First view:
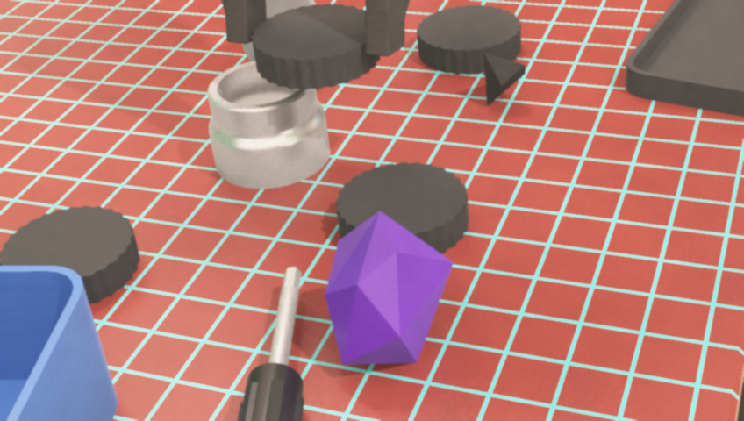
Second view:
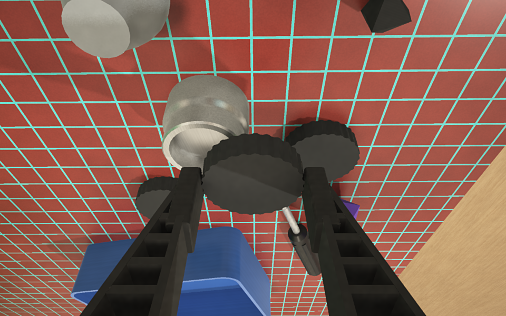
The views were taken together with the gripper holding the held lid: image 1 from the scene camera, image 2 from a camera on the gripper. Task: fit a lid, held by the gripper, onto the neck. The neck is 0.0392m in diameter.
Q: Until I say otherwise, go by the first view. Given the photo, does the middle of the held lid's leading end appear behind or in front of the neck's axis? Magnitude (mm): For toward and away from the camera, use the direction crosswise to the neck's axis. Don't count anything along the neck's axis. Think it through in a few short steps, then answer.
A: The first view: leading end at [318, 59], neck at [260, 83]
The second view: leading end at [252, 167], neck at [203, 152]
Let g be the gap along the axis, d the offset away from the first view's camera, and s the offset to the right in the first view
s ≈ 21.7 mm
In the first view it looks 5.1 mm out along the axis: 0.89 g + 0.46 d - 0.01 s = 5.1
In the second view it looks 4.0 mm out along the axis: 0.75 g - 0.51 d - 0.42 s = 4.0
Solving: g = 10.9 mm, d = -9.6 mm
Answer: in front, 9.6 mm
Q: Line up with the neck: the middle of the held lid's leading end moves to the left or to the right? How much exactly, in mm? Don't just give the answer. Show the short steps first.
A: Leading end at [318, 59], neck at [260, 83]
Gap along the axis ≈ 11.0 mm
Pushed straight on, it lands at [322, 86]
Its miss has a component of 60.4 px to the right
Scale that way ≈ 2.78 px/mm
Offset = 60.4 / 2.78 = 21.7 mm
Answer: left, 21.7 mm
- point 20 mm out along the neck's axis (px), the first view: [252, 33]
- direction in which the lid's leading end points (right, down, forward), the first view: [0.09, 0.82, 0.56]
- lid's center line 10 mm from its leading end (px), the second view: [252, 185]
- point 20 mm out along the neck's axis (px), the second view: [198, 186]
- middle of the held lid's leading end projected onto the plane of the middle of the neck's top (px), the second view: [252, 149]
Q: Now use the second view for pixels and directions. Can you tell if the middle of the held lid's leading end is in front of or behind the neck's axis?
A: in front
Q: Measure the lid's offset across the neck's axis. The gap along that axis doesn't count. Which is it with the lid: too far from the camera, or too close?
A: Too close to the camera, 4.3 mm.
